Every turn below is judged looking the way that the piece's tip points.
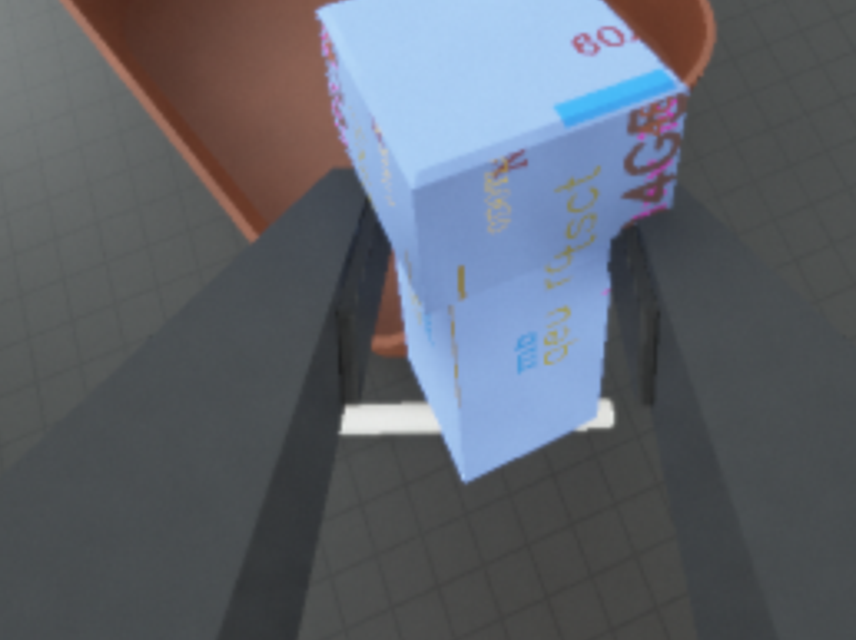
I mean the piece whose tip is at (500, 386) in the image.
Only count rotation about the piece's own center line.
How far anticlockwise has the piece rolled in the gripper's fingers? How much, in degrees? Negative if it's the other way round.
+25.6
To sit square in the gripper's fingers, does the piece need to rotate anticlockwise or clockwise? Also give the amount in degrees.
Clockwise, 25.6 degrees
